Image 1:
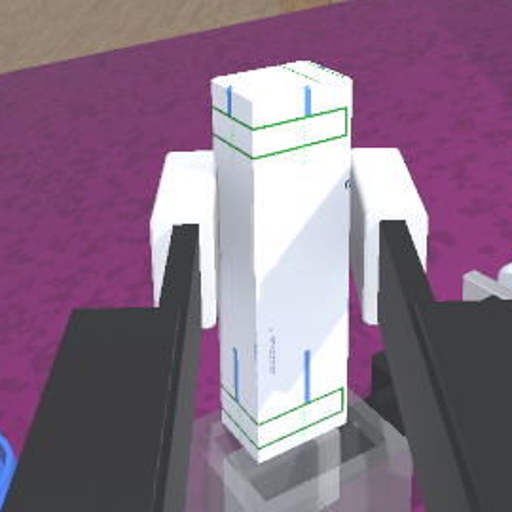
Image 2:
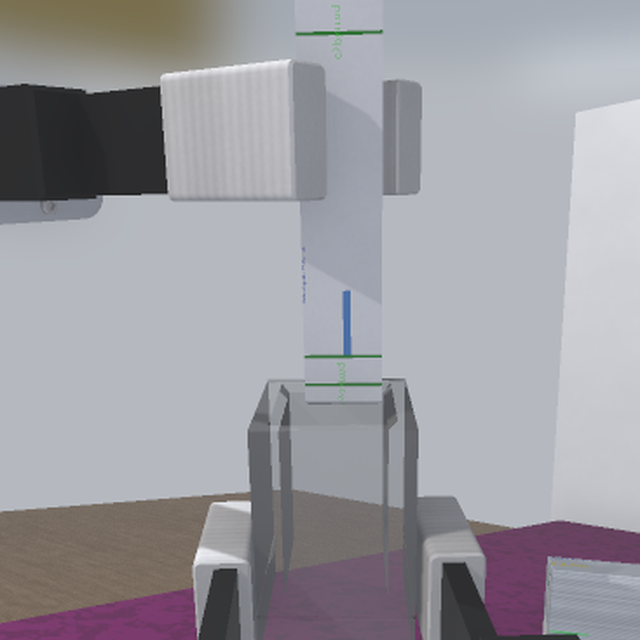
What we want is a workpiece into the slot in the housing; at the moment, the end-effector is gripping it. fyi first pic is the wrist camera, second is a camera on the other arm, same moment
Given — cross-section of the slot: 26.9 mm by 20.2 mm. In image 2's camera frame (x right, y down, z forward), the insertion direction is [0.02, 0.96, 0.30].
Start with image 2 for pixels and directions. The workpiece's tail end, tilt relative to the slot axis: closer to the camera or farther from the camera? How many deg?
0°
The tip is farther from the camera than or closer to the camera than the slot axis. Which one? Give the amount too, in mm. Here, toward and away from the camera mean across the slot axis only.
1 mm farther
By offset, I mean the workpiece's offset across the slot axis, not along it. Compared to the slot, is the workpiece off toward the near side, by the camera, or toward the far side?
Toward the far side, 1 mm.
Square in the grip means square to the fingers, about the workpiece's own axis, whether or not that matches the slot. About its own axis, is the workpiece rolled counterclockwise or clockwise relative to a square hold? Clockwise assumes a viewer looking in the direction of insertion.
counterclockwise
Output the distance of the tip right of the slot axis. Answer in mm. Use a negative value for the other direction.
+2
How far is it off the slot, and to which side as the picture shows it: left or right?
2 mm to the right
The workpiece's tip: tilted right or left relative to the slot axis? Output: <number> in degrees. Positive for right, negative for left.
0
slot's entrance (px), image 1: [294, 435]
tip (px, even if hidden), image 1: [284, 424]
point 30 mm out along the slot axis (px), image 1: [294, 305]
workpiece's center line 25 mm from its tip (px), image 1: [283, 316]
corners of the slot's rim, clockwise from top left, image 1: [212, 431], [319, 385], [377, 439], [265, 493]
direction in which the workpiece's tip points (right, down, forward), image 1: [0.01, 0.96, 0.27]
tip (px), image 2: [344, 390]
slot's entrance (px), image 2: [334, 401]
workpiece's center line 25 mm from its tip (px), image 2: [342, 263]
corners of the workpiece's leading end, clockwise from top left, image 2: [313, 378], [375, 377], [378, 403], [308, 404]
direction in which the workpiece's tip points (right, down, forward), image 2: [0.02, 0.96, 0.29]
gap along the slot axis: 2 mm
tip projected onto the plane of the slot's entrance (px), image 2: [344, 399]
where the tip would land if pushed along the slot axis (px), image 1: [284, 432]
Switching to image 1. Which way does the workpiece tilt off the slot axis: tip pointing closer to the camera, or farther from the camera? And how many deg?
0°
